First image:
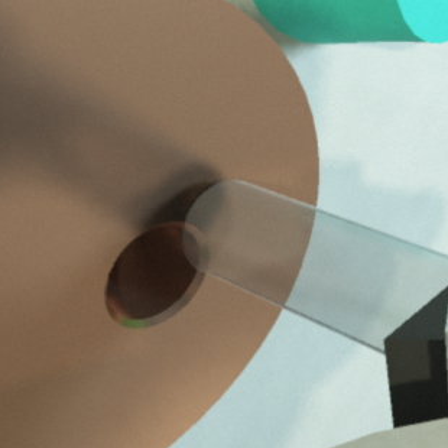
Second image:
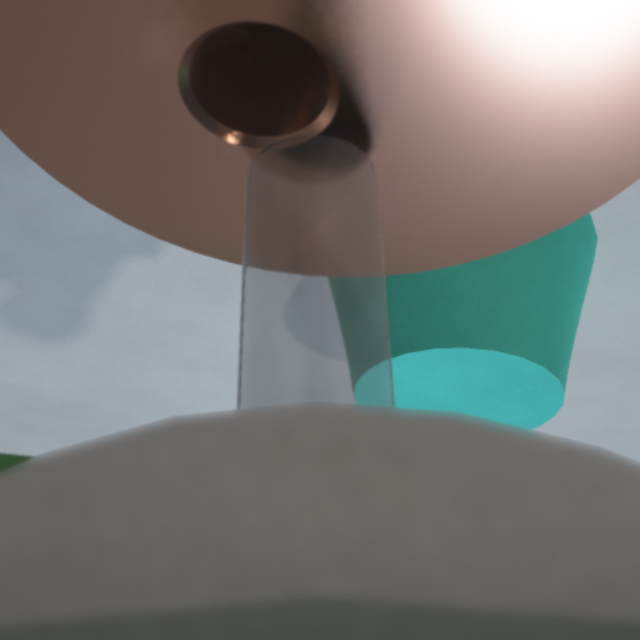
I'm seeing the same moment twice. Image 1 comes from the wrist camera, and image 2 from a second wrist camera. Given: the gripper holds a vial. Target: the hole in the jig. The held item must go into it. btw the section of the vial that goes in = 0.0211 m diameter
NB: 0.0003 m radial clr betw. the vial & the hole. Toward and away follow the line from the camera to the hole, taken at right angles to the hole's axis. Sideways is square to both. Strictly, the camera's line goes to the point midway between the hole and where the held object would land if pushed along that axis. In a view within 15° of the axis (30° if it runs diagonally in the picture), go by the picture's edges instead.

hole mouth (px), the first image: (160, 275)
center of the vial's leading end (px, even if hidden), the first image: (222, 225)
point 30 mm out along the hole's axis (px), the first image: (258, 333)
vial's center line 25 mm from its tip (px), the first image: (304, 258)
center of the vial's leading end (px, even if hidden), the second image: (311, 178)
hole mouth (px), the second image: (258, 90)
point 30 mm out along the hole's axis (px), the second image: (230, 247)
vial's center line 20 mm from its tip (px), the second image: (313, 279)
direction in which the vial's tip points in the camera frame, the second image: [0.00, -0.85, 0.52]
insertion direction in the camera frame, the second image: [0.10, -0.85, 0.51]
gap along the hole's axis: 5 mm
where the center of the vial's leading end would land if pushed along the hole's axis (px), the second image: (314, 153)
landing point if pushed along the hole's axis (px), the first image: (205, 216)
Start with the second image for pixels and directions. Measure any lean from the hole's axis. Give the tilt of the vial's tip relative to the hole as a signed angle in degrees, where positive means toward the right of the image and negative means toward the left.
-6°
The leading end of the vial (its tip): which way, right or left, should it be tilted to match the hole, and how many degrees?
Right, 6°
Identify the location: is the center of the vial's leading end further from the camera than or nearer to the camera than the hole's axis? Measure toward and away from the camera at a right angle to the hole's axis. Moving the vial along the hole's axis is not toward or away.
further
